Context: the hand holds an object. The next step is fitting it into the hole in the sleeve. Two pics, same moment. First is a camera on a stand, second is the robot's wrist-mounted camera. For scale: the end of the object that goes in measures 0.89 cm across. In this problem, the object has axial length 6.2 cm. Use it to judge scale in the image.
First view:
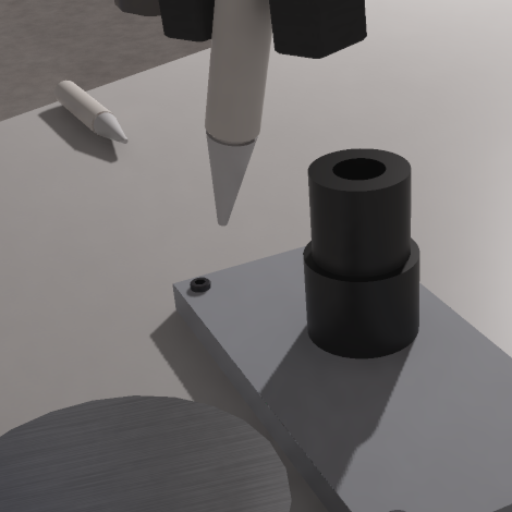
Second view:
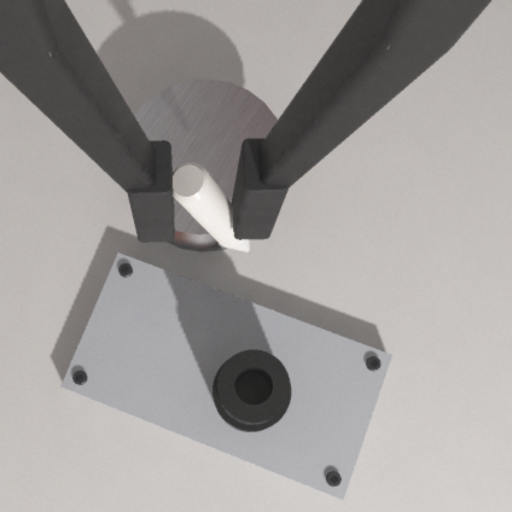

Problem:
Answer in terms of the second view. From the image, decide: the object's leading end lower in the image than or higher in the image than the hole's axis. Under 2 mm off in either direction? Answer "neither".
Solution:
higher
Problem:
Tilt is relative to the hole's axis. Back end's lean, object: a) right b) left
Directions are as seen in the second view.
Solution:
b
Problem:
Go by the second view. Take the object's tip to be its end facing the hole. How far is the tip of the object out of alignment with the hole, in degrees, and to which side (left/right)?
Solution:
14 degrees, right
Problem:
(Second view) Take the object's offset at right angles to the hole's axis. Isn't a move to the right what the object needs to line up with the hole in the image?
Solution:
Yes
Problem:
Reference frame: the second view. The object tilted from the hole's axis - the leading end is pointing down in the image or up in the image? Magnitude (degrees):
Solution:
up, 1 degree
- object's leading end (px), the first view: [222, 223]
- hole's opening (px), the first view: [359, 168]
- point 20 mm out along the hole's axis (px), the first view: [357, 76]
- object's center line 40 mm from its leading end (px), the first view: [244, 16]
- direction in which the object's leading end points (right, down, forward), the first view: [-0.14, 0.76, 0.63]
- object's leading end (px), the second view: [247, 249]
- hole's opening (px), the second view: [253, 385]
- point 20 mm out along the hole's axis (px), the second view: [256, 379]
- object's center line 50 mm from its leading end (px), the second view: [202, 197]
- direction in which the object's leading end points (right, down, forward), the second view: [0.27, 0.19, 0.94]
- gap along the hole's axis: 4.7 mm
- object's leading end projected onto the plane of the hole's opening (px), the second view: [246, 253]
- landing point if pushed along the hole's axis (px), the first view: [224, 245]
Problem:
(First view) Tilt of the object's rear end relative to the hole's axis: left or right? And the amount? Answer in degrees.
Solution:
right, 10 degrees
